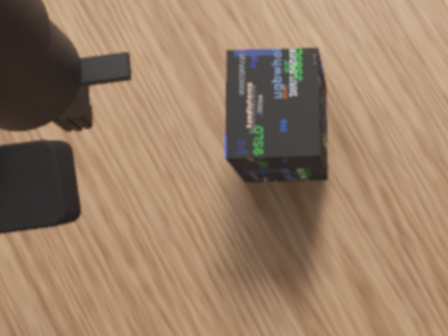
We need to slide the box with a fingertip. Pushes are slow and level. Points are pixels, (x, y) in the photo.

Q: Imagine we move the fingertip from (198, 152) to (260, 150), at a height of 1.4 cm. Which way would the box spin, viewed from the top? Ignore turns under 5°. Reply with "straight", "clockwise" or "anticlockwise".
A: anticlockwise
